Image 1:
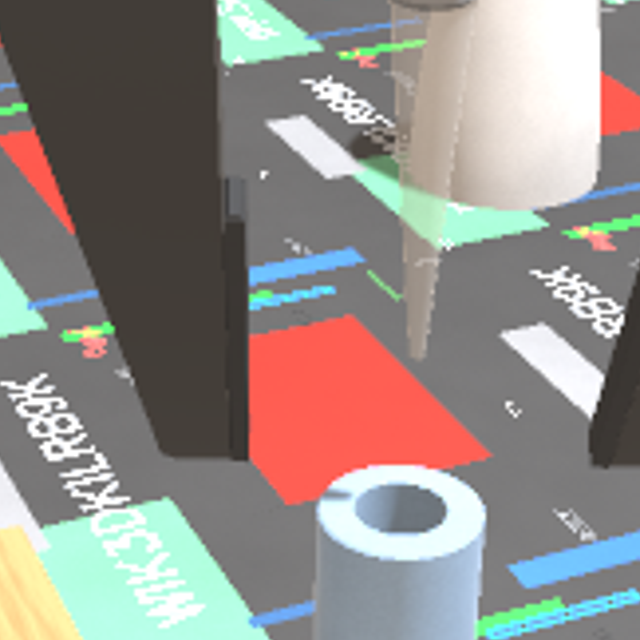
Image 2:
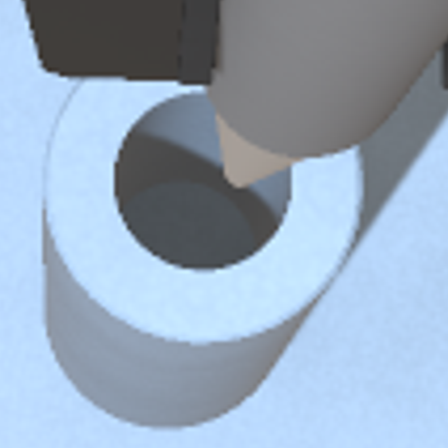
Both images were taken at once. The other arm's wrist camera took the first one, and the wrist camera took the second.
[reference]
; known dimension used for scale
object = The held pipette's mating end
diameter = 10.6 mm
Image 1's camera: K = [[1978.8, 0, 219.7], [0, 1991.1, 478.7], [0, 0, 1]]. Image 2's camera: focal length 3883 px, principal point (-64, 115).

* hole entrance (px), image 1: (400, 508)
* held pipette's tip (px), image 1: (416, 355)
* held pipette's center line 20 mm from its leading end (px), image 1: (422, 219)
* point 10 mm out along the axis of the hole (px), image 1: (403, 448)
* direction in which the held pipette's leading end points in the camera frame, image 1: [0.01, 0.85, 0.53]
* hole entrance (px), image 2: (202, 181)
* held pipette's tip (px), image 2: (240, 171)
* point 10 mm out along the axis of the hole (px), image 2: (208, 162)
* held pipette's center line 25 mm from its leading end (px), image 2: (268, 118)
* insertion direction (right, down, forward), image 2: [0.03, 0.15, 0.99]
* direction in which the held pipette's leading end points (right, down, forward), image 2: [0.01, 0.14, 0.99]
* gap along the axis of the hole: 23.2 mm
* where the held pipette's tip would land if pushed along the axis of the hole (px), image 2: (224, 214)
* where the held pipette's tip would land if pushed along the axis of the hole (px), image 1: (409, 498)
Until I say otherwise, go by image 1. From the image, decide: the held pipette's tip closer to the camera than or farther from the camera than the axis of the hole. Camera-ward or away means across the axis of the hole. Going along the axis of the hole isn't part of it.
farther
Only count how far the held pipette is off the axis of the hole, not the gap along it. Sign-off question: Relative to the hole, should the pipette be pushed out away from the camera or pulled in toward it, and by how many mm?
In toward the camera, 2.7 mm
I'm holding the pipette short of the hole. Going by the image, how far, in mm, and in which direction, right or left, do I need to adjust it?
1.1 mm, left
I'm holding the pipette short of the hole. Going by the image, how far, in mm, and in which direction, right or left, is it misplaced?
1.1 mm, right
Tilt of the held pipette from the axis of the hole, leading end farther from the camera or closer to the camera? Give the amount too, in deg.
1° closer
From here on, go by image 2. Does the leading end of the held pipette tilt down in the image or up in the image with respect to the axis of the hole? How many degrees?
0°
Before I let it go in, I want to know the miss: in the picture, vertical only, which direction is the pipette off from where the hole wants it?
Down
